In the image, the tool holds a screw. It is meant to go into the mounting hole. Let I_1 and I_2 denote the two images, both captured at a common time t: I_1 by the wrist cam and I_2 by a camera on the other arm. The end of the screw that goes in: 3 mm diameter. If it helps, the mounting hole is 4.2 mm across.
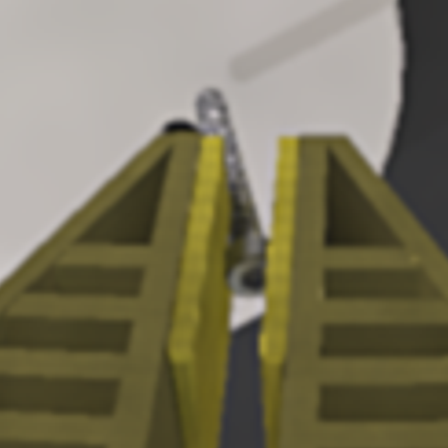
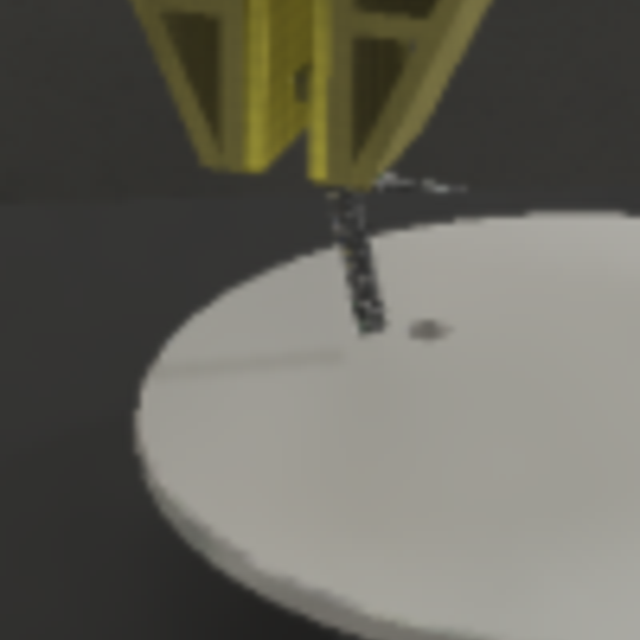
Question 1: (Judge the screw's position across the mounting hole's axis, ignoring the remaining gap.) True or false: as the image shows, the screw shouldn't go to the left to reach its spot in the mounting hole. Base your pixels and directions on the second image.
True

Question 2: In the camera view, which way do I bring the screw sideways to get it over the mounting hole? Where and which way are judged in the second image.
To the right

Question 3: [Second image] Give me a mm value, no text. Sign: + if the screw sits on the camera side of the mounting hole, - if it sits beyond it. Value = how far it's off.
4.5

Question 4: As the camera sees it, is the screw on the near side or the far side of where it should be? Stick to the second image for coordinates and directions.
the near side

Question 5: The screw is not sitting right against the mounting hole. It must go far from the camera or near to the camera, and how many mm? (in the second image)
Far from the camera, by 4.5 mm.

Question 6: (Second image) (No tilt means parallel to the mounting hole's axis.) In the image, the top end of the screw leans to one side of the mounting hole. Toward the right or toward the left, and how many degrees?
Toward the left, 13°

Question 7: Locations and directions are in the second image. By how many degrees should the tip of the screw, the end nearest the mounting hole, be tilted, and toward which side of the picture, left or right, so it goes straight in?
13° to the left

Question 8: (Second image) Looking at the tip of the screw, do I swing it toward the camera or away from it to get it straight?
Away

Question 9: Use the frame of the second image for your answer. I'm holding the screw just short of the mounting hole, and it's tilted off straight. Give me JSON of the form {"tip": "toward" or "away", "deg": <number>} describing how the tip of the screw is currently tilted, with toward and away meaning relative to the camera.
{"tip": "toward", "deg": 5}

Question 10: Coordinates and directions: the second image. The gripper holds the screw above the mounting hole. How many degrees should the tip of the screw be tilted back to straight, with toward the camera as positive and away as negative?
-5°
